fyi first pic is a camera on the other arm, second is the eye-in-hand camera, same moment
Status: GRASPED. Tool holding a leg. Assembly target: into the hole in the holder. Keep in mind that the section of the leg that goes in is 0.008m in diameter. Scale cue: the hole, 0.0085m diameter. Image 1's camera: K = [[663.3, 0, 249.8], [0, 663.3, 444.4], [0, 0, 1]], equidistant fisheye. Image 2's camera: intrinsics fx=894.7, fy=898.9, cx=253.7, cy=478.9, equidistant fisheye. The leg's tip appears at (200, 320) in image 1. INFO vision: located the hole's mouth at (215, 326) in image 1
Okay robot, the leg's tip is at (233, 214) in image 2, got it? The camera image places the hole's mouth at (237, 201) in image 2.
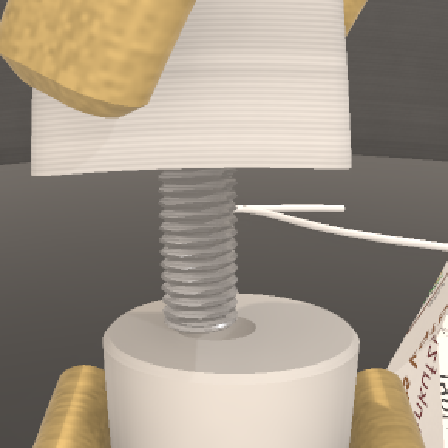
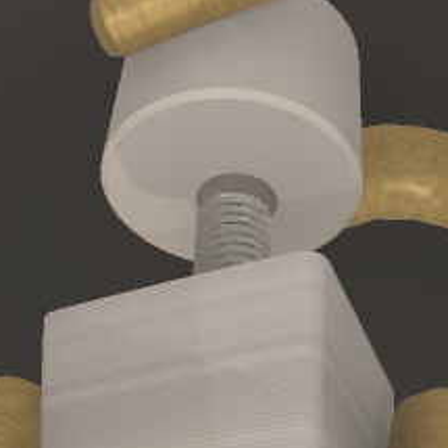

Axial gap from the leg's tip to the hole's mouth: 0 mm
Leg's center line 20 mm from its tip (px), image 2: (228, 379)
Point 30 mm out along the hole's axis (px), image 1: (219, 32)
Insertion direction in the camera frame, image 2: [0.05, -0.91, 0.41]
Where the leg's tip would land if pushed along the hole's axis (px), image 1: (200, 323)
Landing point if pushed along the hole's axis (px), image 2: (233, 212)
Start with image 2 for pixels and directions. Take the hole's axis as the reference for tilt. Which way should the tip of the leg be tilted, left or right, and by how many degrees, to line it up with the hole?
Right, 3 degrees
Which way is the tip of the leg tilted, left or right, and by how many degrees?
Left, 3 degrees
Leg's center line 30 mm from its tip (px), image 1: (195, 29)
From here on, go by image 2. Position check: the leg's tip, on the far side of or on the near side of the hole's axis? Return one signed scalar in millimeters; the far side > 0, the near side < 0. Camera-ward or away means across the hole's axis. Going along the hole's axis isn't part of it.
+2
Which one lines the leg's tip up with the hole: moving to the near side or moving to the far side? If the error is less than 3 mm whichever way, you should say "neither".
neither
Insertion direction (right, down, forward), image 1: [-0.02, 0.87, 0.49]
